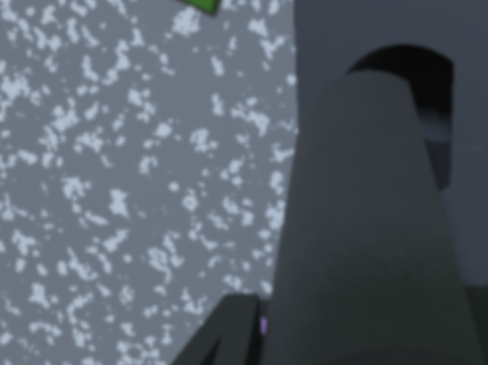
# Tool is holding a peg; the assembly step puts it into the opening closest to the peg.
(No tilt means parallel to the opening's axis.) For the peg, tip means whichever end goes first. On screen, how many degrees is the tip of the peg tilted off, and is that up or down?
3°, up
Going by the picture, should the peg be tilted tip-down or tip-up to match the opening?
tip-down
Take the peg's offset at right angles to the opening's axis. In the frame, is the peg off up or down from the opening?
down
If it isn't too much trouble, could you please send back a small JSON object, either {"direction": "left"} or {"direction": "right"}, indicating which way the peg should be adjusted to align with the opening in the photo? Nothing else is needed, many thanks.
{"direction": "right"}
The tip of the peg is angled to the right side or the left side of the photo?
It is angled to the left side.
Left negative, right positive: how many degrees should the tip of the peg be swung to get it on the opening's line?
15°
